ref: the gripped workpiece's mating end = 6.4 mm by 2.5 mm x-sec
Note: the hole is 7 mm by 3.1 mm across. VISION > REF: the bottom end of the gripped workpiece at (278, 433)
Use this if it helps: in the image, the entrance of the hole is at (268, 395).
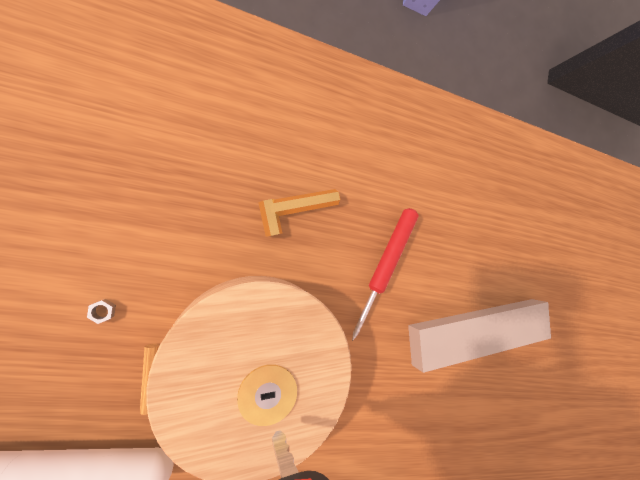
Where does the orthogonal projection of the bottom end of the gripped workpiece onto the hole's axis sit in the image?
(271, 409)
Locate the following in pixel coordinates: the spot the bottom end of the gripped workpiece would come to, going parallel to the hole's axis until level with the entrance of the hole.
(274, 418)
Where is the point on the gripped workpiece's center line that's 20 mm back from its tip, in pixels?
(289, 471)
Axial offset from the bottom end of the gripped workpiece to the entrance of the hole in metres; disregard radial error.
0.0118 m
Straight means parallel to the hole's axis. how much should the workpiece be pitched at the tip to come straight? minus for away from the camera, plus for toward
-6°
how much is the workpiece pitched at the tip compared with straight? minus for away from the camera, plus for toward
+6°
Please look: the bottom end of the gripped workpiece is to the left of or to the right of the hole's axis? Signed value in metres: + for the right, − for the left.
0.0002
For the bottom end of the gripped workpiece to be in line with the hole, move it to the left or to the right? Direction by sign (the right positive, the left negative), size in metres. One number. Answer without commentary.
-0.0002
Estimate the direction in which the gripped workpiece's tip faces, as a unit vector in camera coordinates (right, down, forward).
[-0.34, -0.09, 0.94]
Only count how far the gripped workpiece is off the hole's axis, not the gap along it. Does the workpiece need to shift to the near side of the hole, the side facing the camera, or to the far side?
near
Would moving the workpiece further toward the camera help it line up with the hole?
Yes
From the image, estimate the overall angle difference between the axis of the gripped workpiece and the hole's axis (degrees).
6°
